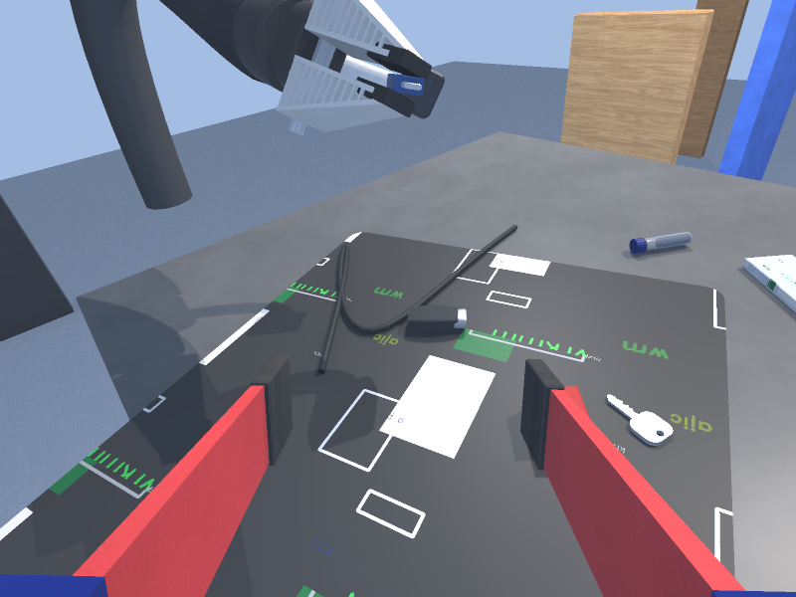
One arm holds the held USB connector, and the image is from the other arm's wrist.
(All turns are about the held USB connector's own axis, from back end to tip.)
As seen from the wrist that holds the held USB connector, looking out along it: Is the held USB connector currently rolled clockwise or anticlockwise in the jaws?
Clockwise
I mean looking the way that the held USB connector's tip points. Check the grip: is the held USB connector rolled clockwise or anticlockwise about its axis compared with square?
Clockwise
